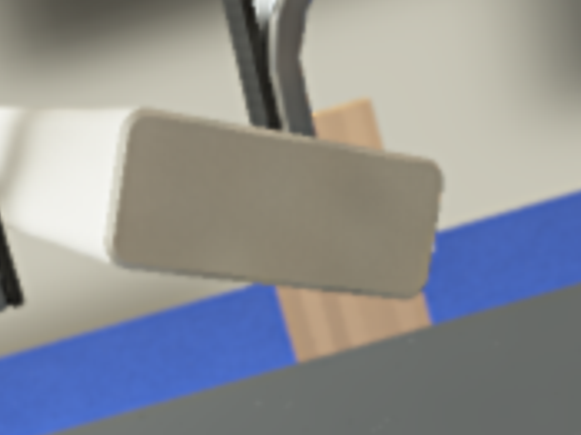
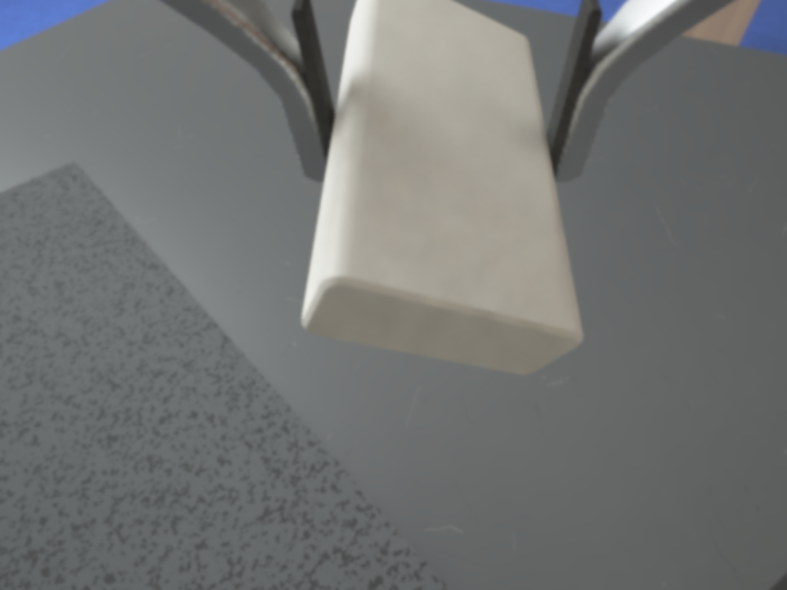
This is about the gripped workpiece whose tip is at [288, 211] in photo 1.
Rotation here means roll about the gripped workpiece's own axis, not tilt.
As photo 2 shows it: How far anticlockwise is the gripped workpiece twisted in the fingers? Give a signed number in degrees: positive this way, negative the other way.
-25
